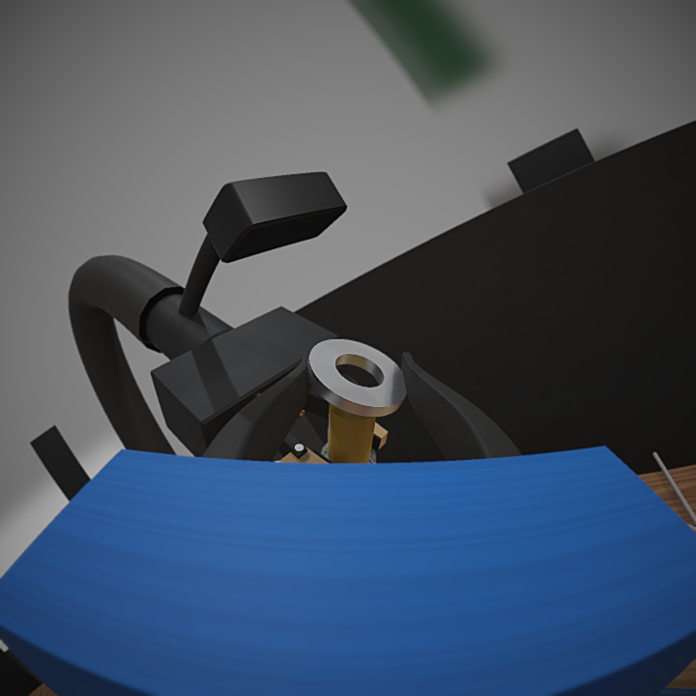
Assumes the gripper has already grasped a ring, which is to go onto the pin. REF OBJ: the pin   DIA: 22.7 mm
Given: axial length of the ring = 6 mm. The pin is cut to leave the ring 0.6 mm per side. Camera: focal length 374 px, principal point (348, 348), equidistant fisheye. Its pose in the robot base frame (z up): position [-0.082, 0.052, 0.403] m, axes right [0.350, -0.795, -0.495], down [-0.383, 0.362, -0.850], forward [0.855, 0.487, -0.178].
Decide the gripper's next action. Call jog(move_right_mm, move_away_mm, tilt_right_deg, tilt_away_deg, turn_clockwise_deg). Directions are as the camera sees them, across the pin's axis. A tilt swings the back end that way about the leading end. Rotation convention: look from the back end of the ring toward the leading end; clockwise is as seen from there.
jog(0.1, -7.0, -16, -2, 0)
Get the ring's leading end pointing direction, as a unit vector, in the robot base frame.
[0.02, 0.80, -0.61]
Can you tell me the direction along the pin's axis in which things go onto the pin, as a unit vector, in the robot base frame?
[0.14, 0.62, -0.77]
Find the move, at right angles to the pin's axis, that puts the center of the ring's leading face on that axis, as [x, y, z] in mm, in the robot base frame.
[-6.6, -1.1, -2.1]
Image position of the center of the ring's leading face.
(355, 380)
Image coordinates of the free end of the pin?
(353, 400)
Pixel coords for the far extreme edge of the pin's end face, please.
(355, 387)
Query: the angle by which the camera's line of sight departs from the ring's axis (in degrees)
55.3 degrees
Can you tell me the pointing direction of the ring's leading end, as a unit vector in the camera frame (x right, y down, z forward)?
[-0.33, 0.80, 0.51]
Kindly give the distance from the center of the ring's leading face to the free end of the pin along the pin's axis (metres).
0.007 m
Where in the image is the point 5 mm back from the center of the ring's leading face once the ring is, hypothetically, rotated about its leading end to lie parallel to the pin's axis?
(356, 371)
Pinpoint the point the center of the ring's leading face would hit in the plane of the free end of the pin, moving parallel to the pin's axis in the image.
(354, 390)
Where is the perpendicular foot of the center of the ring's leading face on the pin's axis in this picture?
(354, 389)
